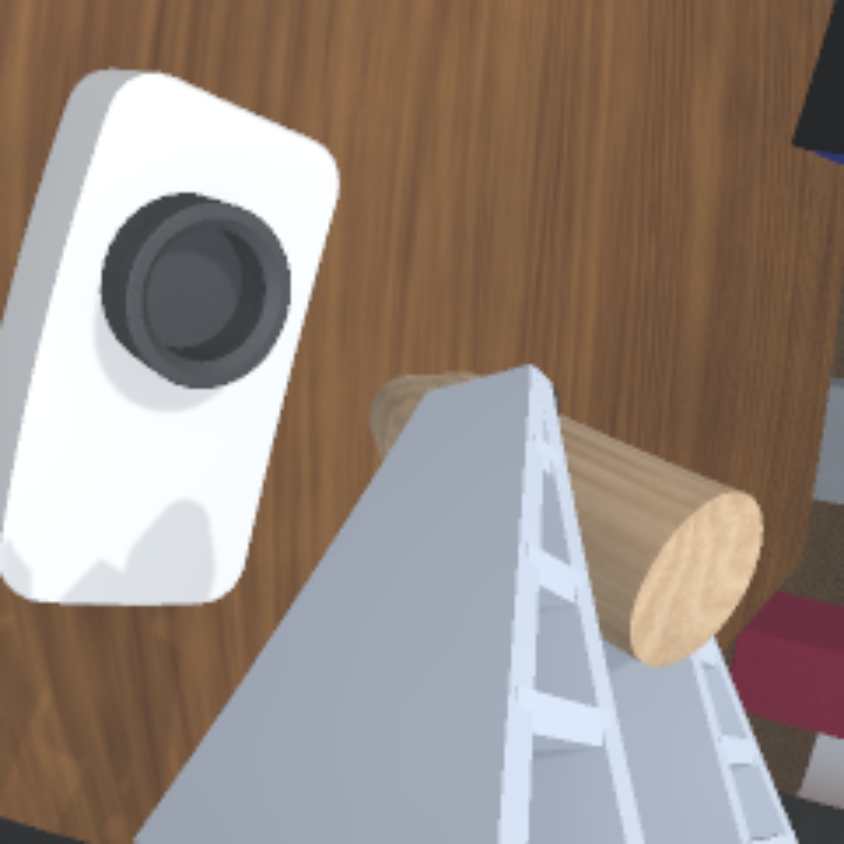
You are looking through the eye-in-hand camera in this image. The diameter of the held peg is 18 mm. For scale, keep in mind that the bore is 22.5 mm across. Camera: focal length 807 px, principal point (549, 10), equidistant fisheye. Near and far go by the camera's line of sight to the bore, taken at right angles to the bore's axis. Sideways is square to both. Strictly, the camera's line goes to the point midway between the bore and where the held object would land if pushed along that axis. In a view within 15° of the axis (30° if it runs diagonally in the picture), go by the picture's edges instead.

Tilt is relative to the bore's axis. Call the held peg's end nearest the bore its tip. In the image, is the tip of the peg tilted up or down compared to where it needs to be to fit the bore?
up

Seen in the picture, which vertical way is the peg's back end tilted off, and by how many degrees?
Down, 7.0°
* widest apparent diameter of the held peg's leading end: 75 px
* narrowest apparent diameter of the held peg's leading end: 60 px
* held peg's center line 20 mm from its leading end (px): (499, 472)
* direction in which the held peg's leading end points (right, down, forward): [-0.66, 0.03, 0.75]
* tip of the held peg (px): (403, 410)
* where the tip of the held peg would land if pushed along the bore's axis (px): (235, 332)

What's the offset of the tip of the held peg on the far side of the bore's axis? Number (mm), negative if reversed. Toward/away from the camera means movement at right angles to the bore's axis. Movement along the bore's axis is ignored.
6.5

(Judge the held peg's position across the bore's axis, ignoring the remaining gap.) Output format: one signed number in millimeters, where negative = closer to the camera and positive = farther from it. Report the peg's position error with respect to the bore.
6.5
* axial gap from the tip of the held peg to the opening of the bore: 39.9 mm

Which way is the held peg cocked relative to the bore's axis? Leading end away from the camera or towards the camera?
away

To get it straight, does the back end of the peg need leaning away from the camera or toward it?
Away from the camera
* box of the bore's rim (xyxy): [152, 230, 271, 365]
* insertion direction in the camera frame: [-0.81, 0.03, 0.59]
